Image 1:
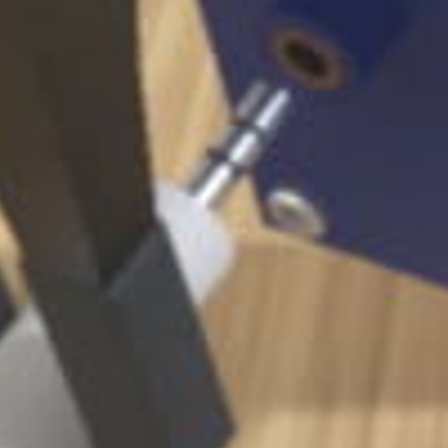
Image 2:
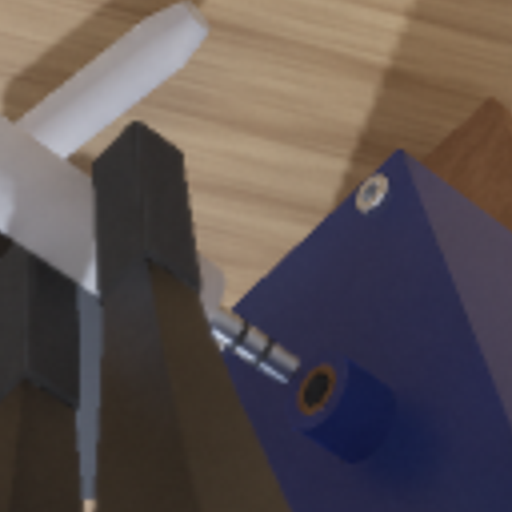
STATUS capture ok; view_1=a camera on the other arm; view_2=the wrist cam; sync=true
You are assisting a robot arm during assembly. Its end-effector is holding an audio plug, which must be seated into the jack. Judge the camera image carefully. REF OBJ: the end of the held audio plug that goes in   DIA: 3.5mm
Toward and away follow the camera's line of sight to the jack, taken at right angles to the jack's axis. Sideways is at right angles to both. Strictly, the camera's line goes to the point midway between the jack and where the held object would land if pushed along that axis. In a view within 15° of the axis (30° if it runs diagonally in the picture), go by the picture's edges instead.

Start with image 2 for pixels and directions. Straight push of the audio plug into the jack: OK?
Yes. It's lined up and straight, so guide it straight in.

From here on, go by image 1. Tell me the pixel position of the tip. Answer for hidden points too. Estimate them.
(278, 94)

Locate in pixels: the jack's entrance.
(307, 59)

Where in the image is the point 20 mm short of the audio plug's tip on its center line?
(131, 284)

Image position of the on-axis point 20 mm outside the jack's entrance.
(164, 244)

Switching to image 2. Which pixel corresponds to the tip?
(290, 370)

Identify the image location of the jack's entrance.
(316, 389)

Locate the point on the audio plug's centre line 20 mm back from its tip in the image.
(153, 277)

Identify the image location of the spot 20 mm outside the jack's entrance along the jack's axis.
(181, 296)

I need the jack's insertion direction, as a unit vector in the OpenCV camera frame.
[0.78, 0.58, 0.26]

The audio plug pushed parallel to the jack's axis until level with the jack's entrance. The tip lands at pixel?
(317, 389)

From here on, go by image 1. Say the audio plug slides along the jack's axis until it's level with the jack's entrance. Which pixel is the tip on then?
(306, 58)
